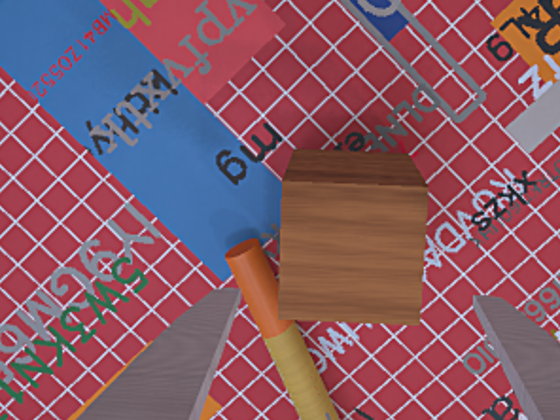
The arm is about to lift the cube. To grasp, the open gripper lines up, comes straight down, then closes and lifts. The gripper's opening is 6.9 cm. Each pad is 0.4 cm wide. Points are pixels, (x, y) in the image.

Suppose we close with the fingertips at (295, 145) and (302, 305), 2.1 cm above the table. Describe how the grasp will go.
It's held firmly, and lifts cleanly.
